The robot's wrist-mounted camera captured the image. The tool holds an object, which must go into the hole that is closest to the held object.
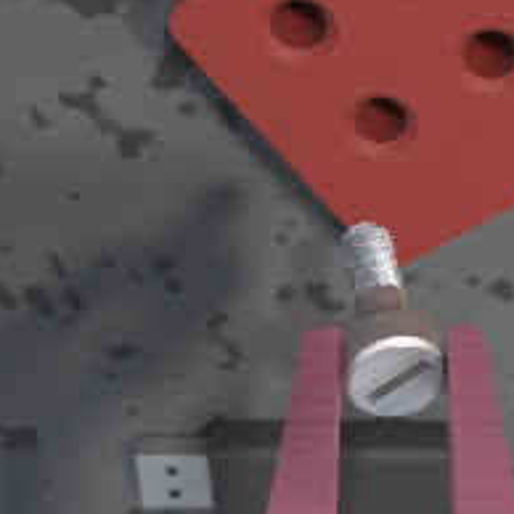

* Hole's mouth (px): (380, 126)
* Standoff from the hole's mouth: 25 mm

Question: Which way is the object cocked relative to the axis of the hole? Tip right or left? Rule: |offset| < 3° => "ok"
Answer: Left
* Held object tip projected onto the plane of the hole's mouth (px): (371, 121)
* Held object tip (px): (365, 241)
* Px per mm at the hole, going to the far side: 6.5
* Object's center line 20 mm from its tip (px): (391, 355)
